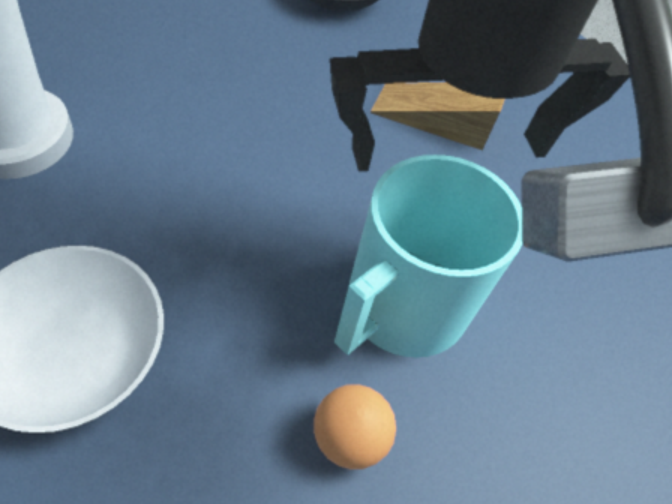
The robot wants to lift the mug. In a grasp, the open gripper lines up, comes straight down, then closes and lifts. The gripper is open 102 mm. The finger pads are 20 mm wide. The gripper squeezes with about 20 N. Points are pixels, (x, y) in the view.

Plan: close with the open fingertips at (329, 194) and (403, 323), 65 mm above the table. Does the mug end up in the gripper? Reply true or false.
true
